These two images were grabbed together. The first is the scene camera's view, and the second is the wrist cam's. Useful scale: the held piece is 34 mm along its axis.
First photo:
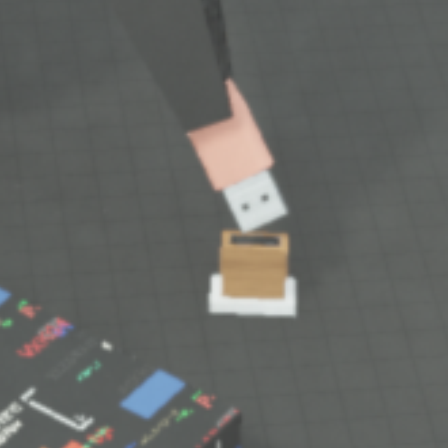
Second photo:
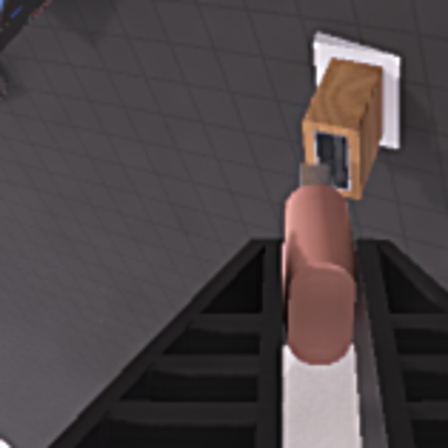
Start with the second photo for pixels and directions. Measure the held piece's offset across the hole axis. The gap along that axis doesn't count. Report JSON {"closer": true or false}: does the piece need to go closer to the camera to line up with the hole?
{"closer": true}
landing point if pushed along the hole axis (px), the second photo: [325, 170]
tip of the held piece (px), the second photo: [313, 200]
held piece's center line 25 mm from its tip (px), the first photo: [221, 128]
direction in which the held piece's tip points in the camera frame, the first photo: [0.42, 0.86, 0.28]

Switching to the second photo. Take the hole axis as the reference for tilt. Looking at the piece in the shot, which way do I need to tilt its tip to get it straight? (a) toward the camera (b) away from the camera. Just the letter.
a
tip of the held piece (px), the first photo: [266, 222]
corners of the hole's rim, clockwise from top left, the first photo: [230, 234], [279, 237], [279, 246], [230, 244]
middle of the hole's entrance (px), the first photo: [255, 240]
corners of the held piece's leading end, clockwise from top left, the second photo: [300, 162], [330, 163], [326, 236], [297, 235]
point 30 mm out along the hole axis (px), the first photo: [259, 130]
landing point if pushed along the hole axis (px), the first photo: [265, 243]
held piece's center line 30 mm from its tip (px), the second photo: [319, 297]
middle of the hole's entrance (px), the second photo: [332, 161]
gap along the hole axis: 0.60 cm

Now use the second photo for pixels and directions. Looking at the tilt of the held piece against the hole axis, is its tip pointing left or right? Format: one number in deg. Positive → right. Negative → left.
-10

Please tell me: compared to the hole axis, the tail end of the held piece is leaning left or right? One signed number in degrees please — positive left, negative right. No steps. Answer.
-10
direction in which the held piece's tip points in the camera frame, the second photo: [0.00, -0.51, 0.86]
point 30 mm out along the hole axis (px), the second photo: [267, 325]

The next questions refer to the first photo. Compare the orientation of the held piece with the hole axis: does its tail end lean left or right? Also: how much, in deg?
left, 28 degrees

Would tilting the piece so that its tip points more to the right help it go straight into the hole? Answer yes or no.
no
